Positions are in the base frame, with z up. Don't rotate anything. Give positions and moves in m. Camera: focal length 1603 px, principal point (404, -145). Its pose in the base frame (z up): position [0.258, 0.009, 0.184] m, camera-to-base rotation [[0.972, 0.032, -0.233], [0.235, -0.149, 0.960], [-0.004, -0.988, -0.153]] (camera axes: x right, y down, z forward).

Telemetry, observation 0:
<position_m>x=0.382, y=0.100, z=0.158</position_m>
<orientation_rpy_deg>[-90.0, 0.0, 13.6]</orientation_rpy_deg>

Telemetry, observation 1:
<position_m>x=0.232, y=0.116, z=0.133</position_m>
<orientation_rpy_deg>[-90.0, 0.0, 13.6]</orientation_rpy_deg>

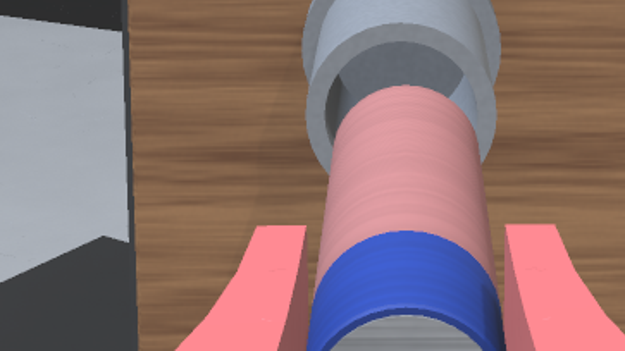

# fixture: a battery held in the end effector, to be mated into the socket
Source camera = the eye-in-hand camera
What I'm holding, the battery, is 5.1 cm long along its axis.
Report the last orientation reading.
[-90.0, 0.0, 13.6]
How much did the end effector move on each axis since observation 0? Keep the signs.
x=-0.150, y=0.016, z=-0.025
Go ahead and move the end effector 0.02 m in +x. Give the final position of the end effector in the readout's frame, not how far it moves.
x=0.252, y=0.116, z=0.133
